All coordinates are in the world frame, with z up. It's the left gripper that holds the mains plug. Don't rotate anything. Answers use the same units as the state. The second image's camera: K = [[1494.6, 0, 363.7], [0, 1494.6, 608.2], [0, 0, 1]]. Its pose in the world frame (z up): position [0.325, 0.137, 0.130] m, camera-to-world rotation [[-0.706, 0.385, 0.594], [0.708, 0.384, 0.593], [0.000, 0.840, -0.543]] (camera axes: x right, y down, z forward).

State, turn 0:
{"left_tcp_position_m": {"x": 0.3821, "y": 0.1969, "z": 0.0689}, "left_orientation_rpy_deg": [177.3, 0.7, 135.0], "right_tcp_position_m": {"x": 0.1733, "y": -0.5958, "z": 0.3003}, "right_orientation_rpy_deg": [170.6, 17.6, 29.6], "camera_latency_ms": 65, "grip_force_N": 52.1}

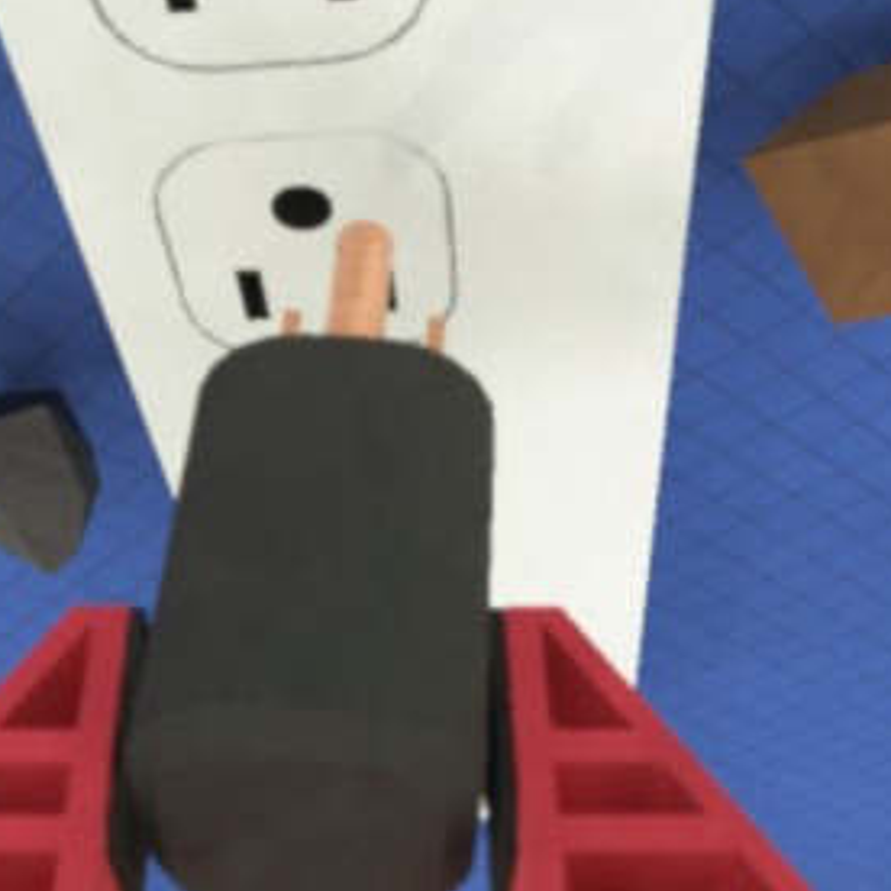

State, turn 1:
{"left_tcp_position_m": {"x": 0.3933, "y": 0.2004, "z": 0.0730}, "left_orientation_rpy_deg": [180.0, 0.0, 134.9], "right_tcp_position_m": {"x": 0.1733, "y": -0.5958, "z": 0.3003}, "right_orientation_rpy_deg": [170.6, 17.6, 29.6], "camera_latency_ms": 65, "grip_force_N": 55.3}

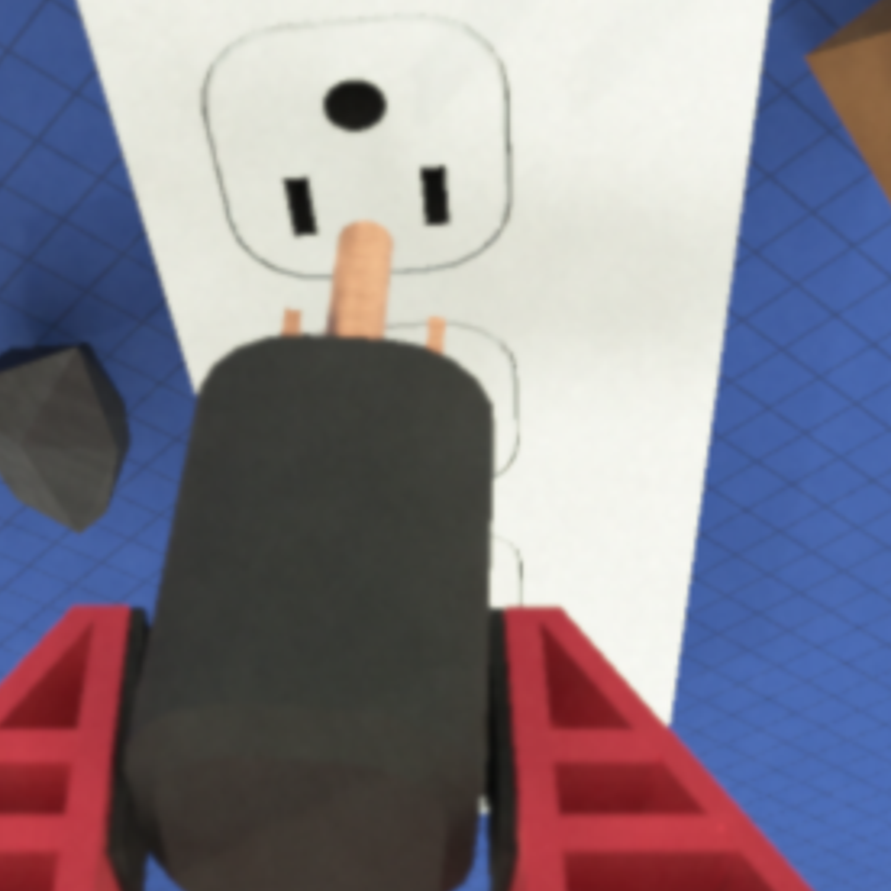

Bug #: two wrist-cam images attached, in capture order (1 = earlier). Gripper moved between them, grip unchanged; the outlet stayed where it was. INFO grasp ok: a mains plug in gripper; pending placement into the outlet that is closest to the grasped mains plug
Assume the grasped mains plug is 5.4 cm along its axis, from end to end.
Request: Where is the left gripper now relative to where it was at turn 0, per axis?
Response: {"x": 0.0112, "y": 0.0035, "z": 0.0041}

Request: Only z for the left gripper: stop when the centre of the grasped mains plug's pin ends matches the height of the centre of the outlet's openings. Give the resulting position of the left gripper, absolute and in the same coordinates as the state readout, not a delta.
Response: {"x": 0.3933, "y": 0.2004, "z": 0.0583}

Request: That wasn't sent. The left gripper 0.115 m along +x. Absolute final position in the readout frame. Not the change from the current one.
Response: {"x": 0.5083, "y": 0.2004, "z": 0.0730}
